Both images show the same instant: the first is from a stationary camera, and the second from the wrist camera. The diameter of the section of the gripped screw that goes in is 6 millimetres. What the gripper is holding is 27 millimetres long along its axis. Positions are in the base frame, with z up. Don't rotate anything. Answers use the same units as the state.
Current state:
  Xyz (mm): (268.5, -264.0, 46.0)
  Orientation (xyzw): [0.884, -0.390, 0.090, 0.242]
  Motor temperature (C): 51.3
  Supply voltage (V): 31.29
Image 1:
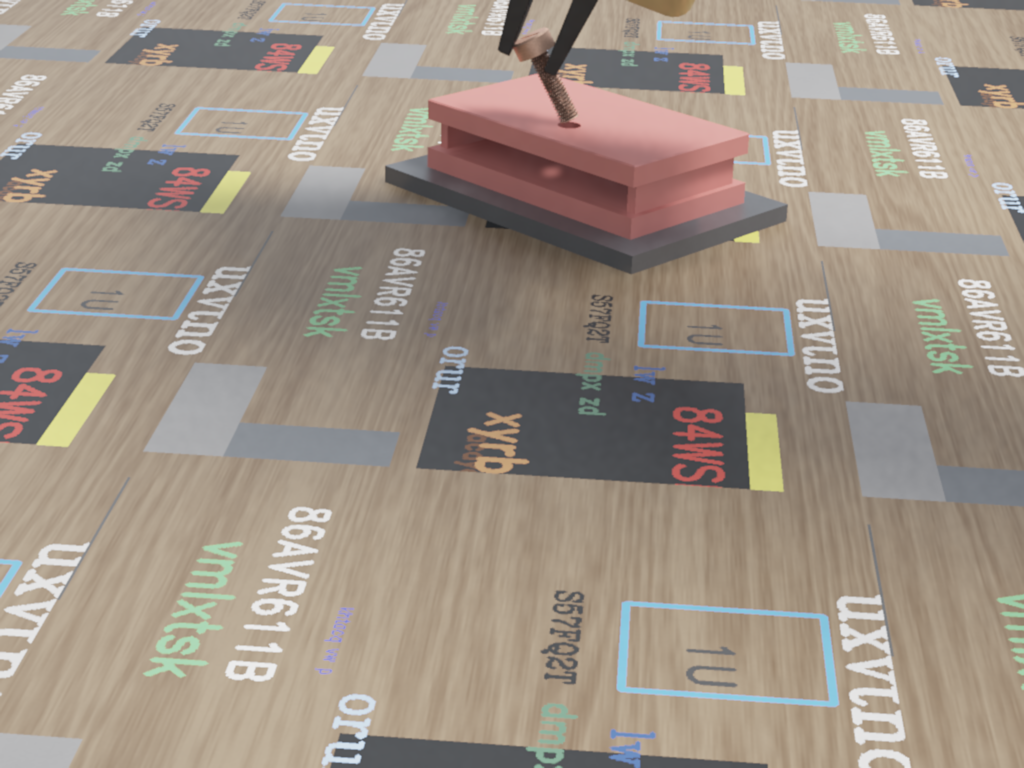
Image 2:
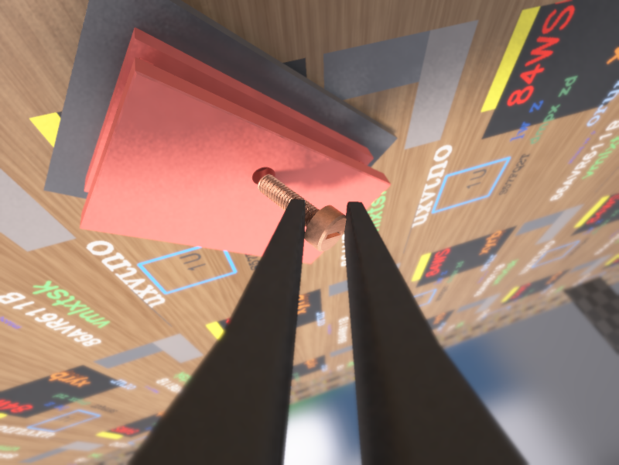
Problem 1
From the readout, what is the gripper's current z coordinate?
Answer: 46.0 mm

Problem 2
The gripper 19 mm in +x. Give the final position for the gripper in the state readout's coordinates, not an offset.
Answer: (287.5, -264.0, 46.0)
